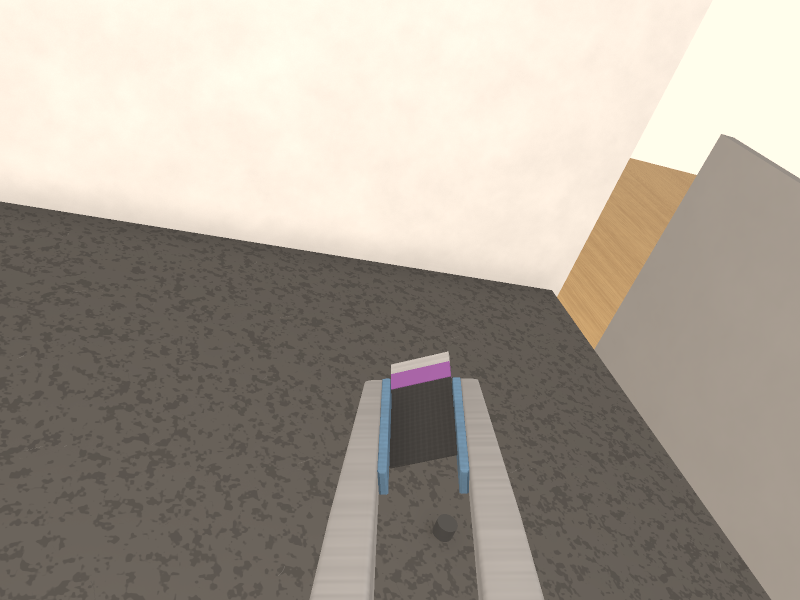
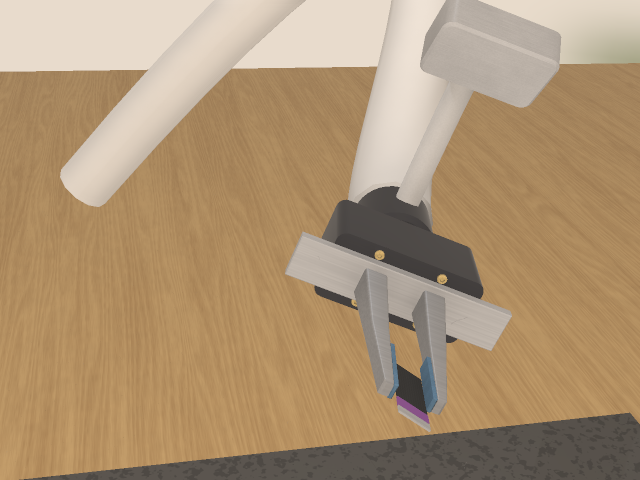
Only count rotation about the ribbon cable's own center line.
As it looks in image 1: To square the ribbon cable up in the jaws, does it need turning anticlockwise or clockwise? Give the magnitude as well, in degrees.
Clockwise, 14.5°
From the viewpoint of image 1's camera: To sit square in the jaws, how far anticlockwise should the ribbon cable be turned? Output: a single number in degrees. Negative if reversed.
-14.5
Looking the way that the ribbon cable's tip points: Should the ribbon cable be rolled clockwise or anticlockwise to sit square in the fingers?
Clockwise
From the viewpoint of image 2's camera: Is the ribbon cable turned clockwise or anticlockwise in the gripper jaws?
Clockwise
